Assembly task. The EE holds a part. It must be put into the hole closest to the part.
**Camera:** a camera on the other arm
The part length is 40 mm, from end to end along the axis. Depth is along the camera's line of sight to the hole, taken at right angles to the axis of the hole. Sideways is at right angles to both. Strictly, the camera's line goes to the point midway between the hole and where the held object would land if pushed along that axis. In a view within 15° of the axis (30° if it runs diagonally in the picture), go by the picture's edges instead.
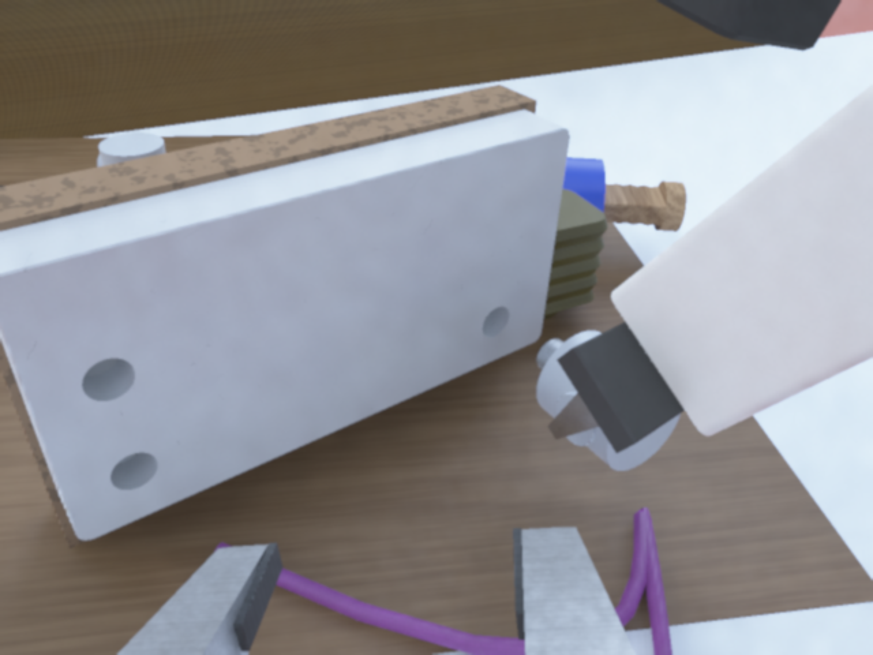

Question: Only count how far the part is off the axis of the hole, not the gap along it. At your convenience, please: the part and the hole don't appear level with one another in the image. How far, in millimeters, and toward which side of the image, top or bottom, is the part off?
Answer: Toward the top, 2.1 mm
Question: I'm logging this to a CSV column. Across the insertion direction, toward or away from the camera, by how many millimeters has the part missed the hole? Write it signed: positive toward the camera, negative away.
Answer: 1.9
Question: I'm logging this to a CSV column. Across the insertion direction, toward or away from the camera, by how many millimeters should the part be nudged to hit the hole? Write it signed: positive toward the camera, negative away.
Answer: -1.9
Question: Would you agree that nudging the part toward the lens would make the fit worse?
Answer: Yes
